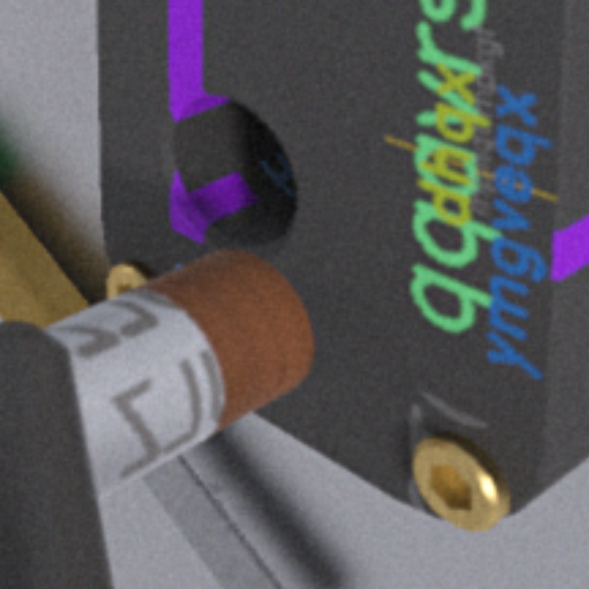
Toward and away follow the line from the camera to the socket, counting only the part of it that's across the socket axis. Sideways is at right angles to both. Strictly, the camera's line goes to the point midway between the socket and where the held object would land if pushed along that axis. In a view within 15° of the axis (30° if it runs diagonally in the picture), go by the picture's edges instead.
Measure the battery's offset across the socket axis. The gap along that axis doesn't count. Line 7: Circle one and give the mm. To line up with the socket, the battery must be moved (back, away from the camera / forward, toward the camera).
Back, away from the camera, 1 mm
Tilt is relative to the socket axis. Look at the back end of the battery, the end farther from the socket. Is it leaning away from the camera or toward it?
Toward it
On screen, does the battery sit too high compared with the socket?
No
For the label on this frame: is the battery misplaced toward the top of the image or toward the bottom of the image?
Bottom
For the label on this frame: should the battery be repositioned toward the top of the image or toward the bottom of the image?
Top
